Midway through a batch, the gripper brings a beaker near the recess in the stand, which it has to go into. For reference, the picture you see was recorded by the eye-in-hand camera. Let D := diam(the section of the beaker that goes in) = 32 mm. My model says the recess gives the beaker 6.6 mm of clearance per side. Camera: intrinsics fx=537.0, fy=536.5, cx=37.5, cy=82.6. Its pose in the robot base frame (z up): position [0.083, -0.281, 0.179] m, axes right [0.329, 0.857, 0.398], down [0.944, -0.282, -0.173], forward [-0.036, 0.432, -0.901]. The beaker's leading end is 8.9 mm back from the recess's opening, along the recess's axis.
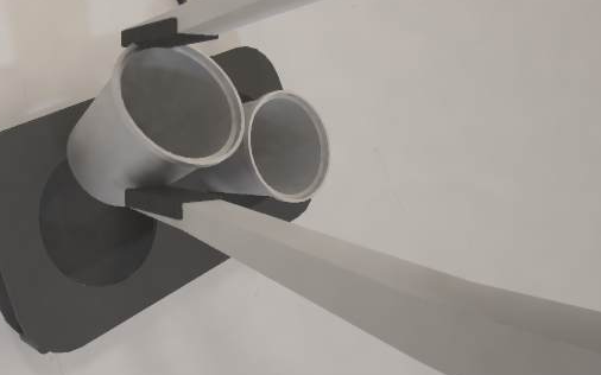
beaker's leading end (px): (112, 158)
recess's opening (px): (100, 215)
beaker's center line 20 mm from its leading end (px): (142, 131)
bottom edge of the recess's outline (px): (102, 287)
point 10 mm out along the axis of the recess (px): (116, 217)
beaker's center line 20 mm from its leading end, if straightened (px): (148, 155)
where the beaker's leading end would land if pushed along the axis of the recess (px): (99, 159)
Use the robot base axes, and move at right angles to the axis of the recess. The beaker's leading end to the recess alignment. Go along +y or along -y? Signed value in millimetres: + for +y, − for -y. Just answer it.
-6.4
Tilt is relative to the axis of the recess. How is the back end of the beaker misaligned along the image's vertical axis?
Tilted up
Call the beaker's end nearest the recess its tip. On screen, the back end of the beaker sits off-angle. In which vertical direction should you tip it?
Down
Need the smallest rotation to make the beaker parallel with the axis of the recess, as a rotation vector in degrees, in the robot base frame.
[4, 20, 0]
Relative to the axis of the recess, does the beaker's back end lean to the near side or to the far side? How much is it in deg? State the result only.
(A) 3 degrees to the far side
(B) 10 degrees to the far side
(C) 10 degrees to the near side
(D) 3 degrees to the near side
D
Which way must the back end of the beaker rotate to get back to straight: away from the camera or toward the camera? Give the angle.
Away from the camera, 3°
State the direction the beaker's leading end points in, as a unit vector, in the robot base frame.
[0.34, -0.08, -0.94]
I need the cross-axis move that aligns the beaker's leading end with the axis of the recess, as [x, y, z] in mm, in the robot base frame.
[17.4, -6.4, 0.0]
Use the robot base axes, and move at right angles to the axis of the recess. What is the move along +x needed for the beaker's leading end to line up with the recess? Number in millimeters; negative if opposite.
+17.4
